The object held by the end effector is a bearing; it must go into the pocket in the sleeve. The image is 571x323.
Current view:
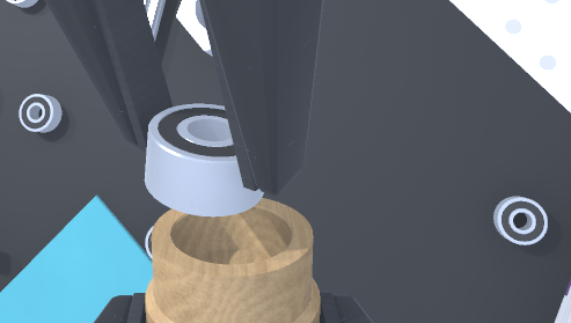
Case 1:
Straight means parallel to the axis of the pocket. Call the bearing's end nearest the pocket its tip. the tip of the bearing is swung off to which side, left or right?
left

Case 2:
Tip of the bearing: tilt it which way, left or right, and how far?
7° to the right

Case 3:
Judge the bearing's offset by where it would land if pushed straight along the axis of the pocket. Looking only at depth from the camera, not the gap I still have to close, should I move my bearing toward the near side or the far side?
Toward the far side.

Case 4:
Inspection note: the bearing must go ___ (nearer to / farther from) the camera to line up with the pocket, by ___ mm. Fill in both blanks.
Farther from, 0.9 mm

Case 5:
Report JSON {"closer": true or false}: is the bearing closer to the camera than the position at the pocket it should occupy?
{"closer": true}

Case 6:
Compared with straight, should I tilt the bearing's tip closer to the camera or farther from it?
Closer to the camera.

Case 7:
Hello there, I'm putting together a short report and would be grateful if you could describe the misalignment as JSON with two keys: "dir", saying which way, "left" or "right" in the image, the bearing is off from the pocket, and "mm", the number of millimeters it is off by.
{"dir": "left", "mm": 4.4}

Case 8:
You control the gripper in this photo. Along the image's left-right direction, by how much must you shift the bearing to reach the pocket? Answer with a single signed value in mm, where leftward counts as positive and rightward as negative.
-4.4 mm

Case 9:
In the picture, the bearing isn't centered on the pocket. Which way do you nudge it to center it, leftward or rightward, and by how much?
Rightward, 4.4 mm
